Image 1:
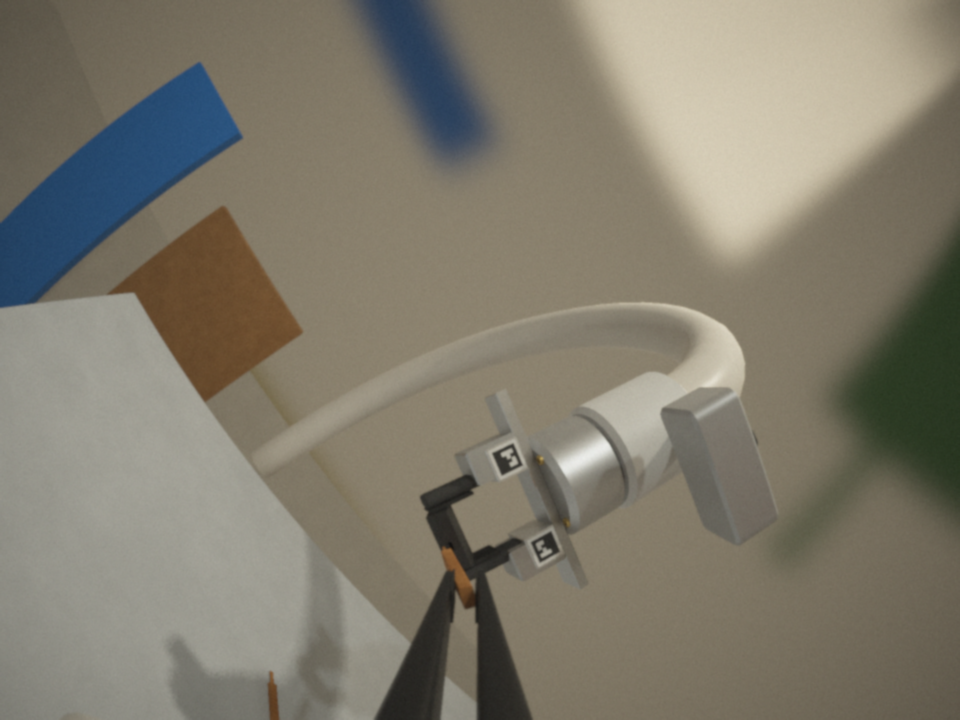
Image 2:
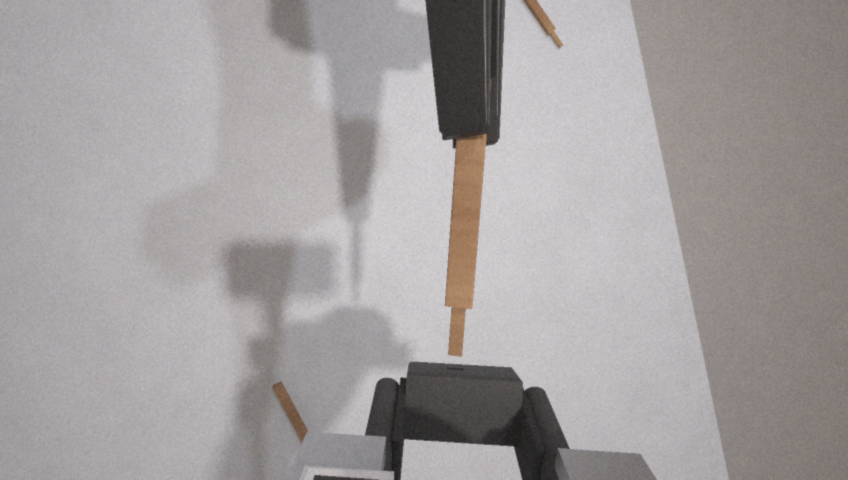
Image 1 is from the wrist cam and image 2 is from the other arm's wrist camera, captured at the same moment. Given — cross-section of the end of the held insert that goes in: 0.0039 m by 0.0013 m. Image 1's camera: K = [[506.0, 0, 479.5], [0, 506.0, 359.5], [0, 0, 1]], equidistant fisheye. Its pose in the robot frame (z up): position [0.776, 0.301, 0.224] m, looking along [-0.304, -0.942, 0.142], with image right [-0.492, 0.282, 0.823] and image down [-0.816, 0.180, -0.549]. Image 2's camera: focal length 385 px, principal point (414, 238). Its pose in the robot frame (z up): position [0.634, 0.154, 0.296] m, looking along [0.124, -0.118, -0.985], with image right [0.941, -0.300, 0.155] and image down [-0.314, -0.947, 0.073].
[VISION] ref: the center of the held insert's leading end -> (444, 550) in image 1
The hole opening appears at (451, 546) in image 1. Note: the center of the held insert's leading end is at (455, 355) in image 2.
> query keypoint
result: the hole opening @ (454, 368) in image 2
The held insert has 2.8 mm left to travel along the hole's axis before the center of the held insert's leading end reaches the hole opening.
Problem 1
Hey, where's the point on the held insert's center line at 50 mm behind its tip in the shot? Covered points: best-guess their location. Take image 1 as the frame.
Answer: (458, 579)
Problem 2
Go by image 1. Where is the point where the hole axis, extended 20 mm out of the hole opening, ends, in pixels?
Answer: (448, 560)
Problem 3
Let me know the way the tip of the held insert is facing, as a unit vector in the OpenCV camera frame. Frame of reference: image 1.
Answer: [-0.17, 0.16, 0.97]
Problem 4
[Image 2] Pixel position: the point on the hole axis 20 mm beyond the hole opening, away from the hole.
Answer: (458, 294)
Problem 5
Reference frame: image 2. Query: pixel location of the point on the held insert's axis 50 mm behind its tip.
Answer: (468, 173)
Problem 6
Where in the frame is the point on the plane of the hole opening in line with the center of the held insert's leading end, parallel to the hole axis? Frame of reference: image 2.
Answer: (454, 365)
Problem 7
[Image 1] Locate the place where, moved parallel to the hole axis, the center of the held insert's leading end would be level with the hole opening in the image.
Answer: (444, 548)
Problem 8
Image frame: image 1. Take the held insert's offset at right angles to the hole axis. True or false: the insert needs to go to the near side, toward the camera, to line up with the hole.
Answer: True
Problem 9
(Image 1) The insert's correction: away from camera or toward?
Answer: Toward the camera.
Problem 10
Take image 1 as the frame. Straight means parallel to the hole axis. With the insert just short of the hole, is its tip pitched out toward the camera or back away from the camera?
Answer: Back away from the camera
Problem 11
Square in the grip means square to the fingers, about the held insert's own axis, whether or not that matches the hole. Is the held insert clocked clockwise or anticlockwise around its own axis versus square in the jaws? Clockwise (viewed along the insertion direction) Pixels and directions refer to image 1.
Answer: anticlockwise
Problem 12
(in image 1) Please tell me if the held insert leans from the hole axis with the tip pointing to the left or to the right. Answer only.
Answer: left
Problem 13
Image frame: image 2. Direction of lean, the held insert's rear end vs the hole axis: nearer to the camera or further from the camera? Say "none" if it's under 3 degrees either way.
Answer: nearer
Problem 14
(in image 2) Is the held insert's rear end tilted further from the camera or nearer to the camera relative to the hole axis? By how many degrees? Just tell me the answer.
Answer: nearer, 11 degrees
